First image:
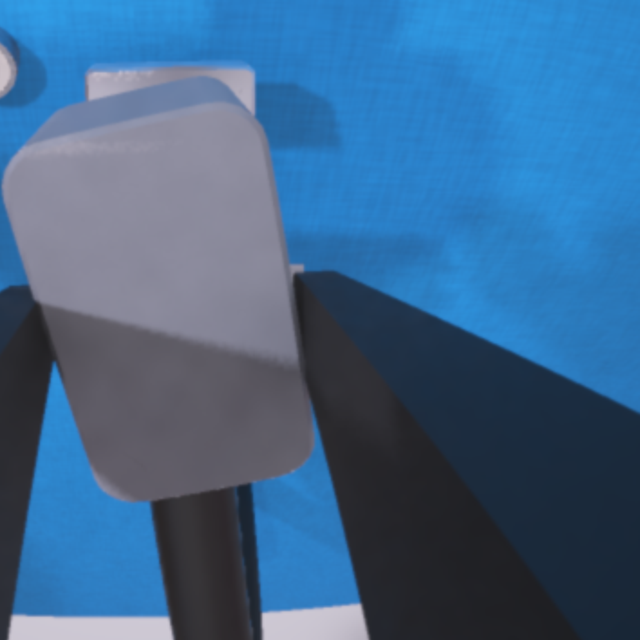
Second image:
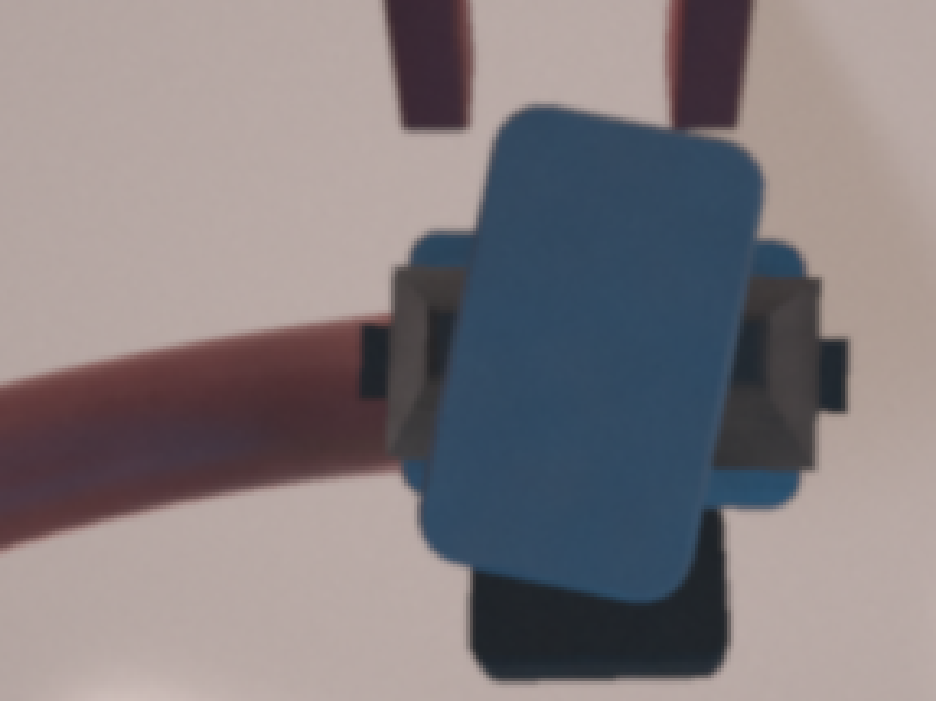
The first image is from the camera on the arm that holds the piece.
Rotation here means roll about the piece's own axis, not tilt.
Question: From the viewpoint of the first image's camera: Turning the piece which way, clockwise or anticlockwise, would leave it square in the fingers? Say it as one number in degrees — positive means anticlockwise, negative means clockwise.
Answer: -10
